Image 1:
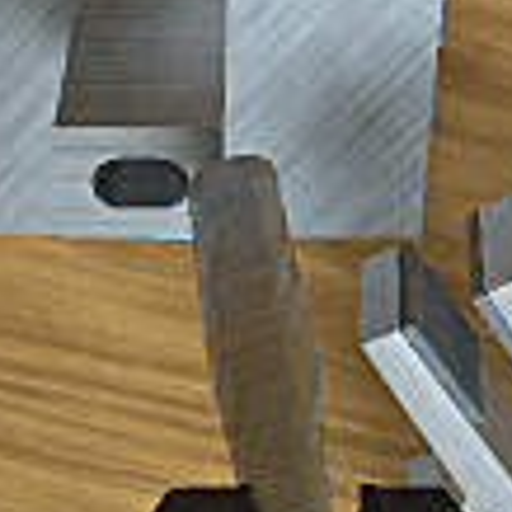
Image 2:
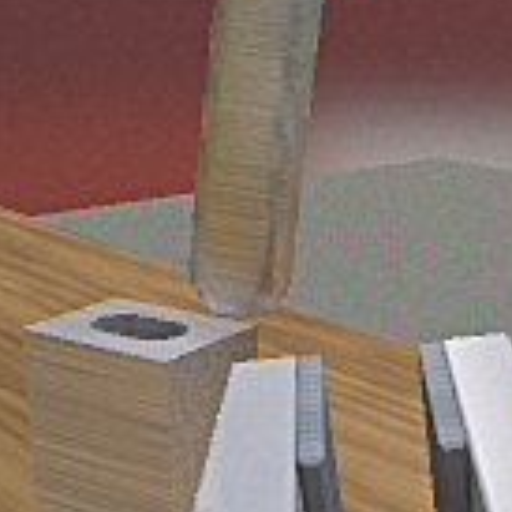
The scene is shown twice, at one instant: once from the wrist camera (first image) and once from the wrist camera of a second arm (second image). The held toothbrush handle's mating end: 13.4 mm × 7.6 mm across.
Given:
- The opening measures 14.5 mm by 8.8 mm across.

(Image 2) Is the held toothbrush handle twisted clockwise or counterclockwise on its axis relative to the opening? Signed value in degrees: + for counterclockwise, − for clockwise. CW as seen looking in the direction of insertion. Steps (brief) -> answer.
Across its leading end, its midline runs from (207, 305) to (266, 316)
Matched to the opening, that would run from (212, 304) to (261, 318)
So it's rolled about 18° counterclockwise
Answer: +18
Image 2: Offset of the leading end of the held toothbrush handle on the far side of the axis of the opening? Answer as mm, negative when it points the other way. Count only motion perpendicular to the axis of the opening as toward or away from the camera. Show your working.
Image 2: leading end at (236, 311), opening at (138, 326)
Image 1: leading end at (229, 172), opening at (140, 184)
Let g be the gap along the axis, d the offset away from image 2's camera, and s the offset to the right in image 2
s ≈ 12.8 mm
In image 2 it looks 1.5 mm out along the axis: 0.96 g + 0.28 d - 0.01 s = 1.5
In image 1 it looks -3.0 mm out along the axis: 0.52 g - 0.6 d - 0.61 s = -3.0
Solving: g = 3.2 mm, d = -5.2 mm
Answer: -5.2
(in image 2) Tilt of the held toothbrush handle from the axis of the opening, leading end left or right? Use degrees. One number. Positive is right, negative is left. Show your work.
Leading end at (236, 311)
30 mm back along its center line: (259, 75)
If it were straight, that would be at (233, 74)
The difference has a component of 26.4 px right
At about 8.1 px/mm, that's 26.4 / 8.1 = 3.3 mm
Its tail end leans asin(3.3 / 30) = 6° that way, so its leading end points left
Answer: -6
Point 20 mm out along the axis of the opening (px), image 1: (133, 259)
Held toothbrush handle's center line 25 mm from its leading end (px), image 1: (244, 258)
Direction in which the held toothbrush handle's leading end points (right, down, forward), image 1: [-0.07, -0.59, 0.80]
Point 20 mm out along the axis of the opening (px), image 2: (133, 175)
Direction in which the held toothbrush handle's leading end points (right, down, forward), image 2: [-0.13, 0.98, 0.15]
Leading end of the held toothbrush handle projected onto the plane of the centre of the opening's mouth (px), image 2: (237, 335)
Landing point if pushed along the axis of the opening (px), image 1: (229, 161)
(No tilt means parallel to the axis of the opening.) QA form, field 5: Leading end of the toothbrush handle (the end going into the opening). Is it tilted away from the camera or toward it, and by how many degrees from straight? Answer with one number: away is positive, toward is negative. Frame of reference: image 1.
4°
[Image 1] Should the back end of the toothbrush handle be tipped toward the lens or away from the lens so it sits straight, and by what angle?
Away from the lens, 4°
